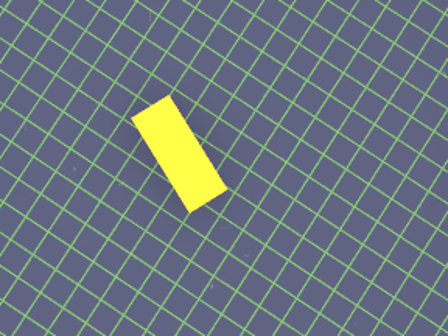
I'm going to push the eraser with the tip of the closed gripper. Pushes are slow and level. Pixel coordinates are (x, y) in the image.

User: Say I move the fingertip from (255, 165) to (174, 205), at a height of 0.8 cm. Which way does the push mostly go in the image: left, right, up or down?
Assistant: left

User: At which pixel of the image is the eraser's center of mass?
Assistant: (178, 153)

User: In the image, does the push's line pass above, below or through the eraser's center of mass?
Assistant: Below it

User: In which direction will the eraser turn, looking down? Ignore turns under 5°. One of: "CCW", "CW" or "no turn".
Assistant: CW
